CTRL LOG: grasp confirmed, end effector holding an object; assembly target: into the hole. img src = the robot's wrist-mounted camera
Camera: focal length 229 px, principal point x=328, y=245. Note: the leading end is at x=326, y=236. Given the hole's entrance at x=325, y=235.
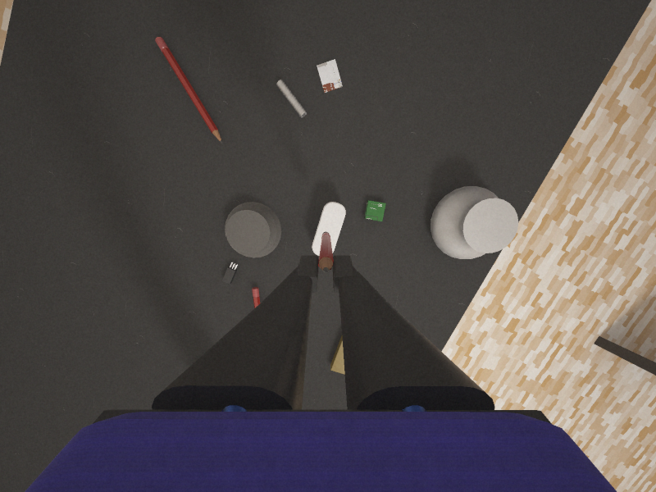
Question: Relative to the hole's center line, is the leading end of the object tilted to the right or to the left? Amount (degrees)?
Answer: 0°
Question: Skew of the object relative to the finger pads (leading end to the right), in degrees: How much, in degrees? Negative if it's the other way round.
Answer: 0
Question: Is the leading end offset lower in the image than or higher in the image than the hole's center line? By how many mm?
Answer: higher, 4.1 mm
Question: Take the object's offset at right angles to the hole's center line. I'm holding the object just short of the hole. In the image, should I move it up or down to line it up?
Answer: down
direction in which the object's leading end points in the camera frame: [-0.01, -0.17, 0.99]
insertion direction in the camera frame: [-0.01, -0.17, 0.99]
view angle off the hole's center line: 7°
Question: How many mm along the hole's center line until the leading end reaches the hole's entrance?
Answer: Hard to tell from nearly end-on: probably 28 to 58 mm. A side view would help.
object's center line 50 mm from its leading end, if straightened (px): x=326, y=244
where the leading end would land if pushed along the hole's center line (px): x=326, y=232
